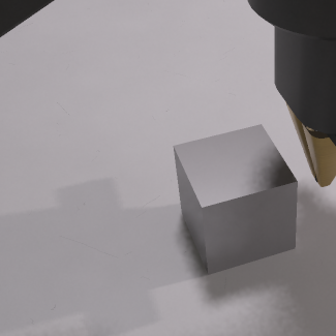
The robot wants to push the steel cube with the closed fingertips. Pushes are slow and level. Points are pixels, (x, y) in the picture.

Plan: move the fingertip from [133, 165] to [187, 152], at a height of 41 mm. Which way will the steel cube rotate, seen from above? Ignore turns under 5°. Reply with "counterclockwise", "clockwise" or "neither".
clockwise
